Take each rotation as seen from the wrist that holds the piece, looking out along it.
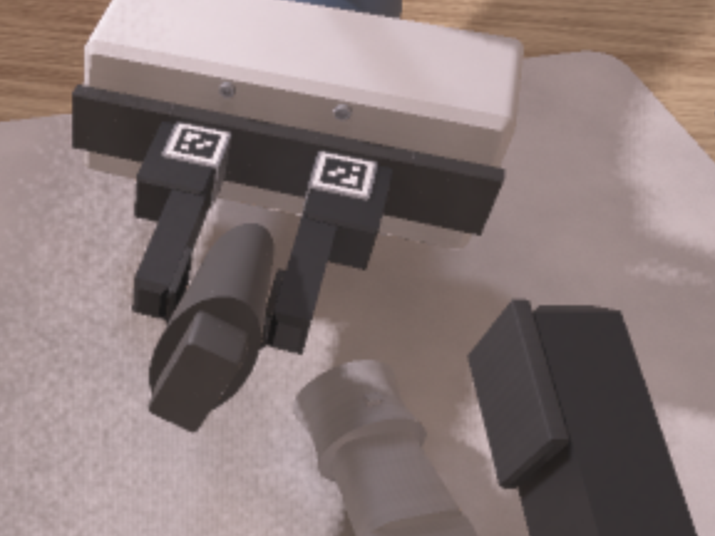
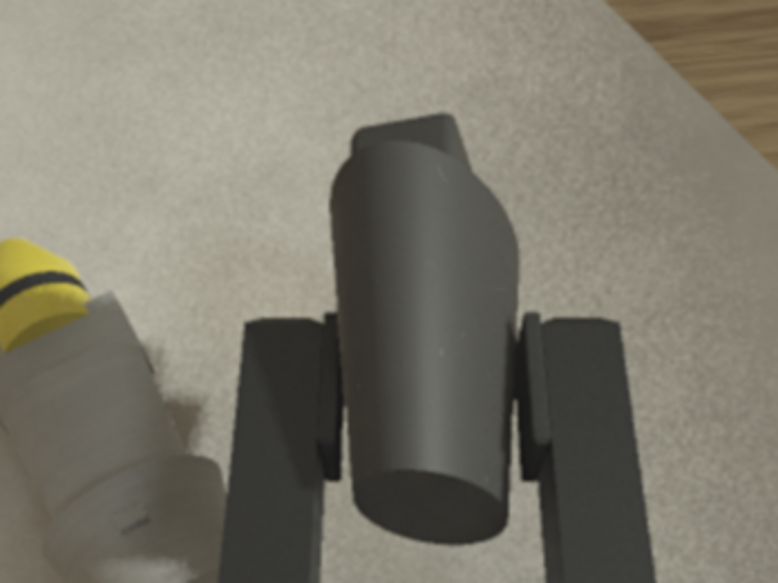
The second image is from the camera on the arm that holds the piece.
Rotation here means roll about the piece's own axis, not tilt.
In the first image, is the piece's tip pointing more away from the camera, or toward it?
toward
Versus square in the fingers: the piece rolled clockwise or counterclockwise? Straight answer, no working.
counterclockwise
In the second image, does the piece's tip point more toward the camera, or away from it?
away
